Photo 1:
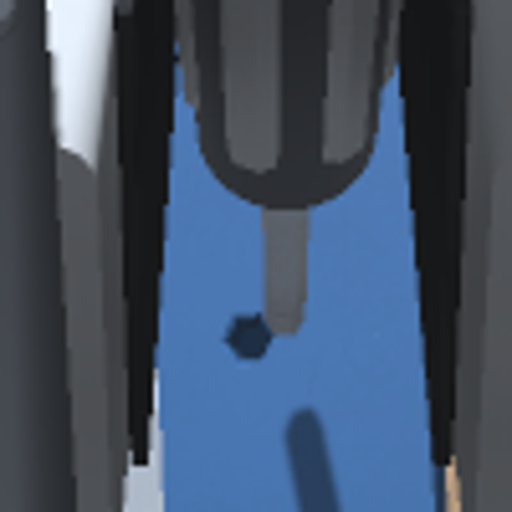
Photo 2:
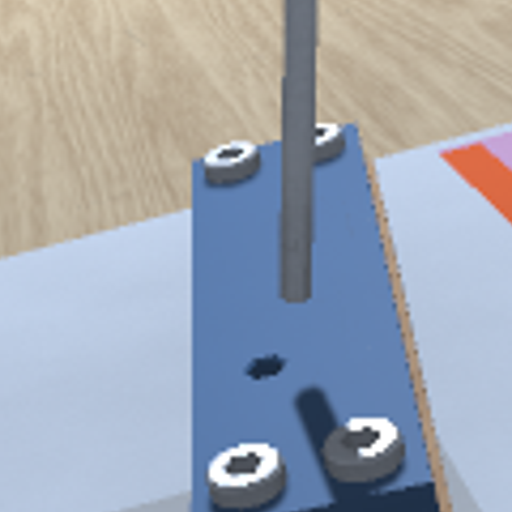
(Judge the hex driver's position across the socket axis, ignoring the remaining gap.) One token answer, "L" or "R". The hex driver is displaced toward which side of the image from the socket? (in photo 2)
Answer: R

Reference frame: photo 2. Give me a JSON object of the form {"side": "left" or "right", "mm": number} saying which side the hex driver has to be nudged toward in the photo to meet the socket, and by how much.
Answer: {"side": "left", "mm": 4.4}

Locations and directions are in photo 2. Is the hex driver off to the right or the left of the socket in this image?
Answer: The right

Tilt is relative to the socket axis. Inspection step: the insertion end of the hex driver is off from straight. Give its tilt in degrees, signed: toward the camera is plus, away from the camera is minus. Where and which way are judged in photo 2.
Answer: 5°

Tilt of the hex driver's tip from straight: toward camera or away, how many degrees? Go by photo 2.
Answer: Toward, 5°

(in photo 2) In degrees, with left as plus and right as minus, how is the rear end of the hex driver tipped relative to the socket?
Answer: -15°

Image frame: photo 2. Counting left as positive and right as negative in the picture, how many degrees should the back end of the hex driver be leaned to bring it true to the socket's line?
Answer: 15°
